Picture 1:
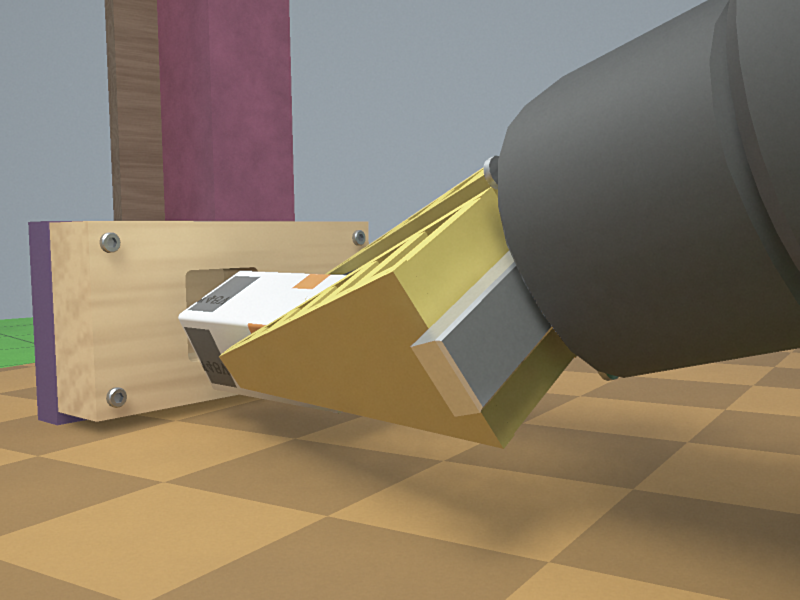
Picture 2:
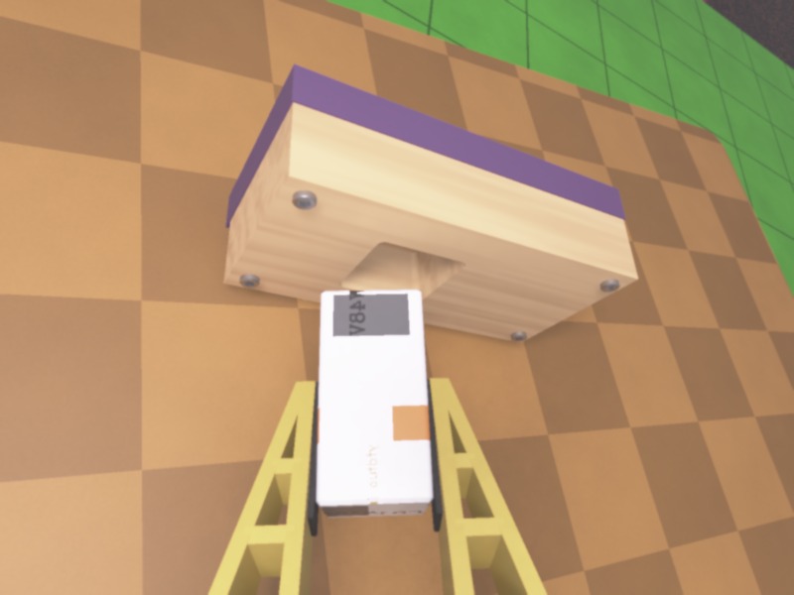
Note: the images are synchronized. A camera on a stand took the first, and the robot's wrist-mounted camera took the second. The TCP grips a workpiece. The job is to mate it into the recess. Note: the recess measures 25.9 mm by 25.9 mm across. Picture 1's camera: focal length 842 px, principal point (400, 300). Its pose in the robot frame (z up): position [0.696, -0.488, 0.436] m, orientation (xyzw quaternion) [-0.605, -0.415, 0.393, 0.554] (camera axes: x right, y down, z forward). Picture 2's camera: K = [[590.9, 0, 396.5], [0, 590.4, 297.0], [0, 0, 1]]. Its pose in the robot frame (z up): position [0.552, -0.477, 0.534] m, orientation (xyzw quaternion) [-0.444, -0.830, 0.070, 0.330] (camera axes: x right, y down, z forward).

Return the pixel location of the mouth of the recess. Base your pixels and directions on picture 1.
(224, 313)
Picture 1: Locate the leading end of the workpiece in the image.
(226, 329)
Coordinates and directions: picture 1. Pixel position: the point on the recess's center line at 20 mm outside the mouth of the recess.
(269, 316)
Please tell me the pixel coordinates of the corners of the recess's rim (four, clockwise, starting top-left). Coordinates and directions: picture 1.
(185, 270), (258, 266), (260, 352), (188, 362)
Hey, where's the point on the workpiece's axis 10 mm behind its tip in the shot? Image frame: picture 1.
(249, 332)
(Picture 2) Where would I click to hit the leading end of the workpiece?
(371, 310)
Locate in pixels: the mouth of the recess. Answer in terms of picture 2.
(401, 275)
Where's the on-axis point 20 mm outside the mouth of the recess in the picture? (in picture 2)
(404, 343)
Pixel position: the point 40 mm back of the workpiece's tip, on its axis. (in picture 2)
(374, 467)
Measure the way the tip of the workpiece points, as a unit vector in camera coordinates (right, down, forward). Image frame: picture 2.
[-0.03, -0.90, 0.44]
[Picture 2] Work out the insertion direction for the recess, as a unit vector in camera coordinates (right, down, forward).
[-0.04, -0.89, 0.45]
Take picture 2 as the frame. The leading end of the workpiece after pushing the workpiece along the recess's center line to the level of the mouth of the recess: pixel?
(371, 275)
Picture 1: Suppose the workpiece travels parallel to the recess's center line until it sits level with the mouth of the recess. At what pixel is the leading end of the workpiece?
(204, 327)
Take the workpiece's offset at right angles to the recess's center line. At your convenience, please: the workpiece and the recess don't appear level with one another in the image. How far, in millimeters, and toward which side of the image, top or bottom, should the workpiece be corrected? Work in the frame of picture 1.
Toward the top, 4.6 mm
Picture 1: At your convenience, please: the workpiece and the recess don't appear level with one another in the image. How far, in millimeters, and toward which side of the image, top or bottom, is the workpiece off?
Toward the bottom, 4.6 mm
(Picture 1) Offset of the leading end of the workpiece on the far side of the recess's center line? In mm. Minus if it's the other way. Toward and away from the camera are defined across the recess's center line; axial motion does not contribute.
-6.6
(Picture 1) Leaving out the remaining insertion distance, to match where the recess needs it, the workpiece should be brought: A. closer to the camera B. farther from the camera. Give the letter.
B
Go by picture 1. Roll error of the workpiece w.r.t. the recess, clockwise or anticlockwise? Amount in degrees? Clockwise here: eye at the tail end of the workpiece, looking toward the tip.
Anticlockwise, 27°
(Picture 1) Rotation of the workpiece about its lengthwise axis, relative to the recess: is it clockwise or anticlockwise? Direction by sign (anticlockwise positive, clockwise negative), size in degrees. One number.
27
